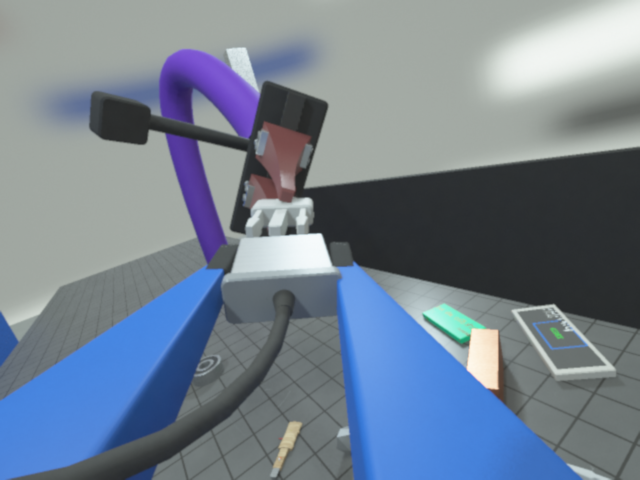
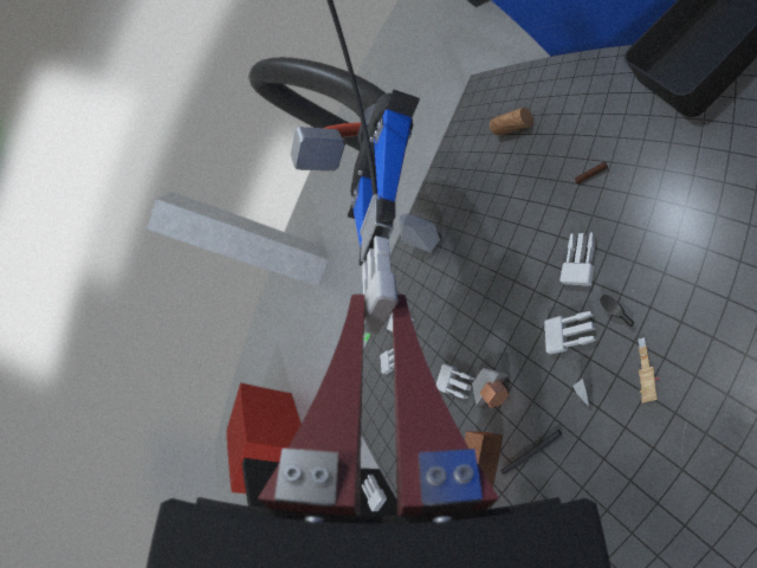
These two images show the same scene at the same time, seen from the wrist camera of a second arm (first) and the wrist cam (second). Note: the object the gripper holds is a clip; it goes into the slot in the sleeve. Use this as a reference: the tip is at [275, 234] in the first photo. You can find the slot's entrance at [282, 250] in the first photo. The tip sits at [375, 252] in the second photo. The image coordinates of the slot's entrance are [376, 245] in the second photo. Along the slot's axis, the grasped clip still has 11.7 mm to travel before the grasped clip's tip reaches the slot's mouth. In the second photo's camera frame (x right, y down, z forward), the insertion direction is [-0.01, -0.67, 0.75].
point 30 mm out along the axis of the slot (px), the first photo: [282, 223]
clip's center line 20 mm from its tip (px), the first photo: [280, 221]
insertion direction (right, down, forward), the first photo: [0.12, 0.38, -0.92]
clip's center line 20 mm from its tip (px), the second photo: [376, 278]
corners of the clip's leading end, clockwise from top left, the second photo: [375, 236], [388, 239], [374, 267], [362, 265]
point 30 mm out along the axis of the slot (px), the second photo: [376, 277]
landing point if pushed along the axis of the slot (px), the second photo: [375, 240]
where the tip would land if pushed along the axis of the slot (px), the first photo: [275, 246]

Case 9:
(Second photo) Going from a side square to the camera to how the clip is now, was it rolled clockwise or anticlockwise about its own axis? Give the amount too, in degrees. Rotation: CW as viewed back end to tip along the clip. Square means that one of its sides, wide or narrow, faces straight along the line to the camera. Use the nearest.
clockwise, 21°

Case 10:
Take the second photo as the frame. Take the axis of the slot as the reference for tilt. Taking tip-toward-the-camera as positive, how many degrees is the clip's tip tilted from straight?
6 degrees

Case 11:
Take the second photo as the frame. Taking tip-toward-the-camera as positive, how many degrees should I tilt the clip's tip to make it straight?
-6 degrees

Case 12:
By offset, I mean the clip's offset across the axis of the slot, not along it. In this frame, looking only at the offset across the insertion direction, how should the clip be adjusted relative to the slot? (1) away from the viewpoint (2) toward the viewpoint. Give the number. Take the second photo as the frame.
1

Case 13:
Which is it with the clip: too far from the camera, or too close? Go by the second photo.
Too close to the camera, 3 mm.

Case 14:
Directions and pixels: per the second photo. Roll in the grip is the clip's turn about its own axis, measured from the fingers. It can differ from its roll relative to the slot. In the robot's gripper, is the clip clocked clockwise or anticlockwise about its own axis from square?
clockwise

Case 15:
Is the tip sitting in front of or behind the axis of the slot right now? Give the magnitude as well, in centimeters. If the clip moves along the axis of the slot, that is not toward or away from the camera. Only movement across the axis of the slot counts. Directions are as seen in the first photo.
in front, 0.2 cm

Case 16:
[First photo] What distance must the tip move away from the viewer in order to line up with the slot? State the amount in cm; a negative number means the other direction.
0.2
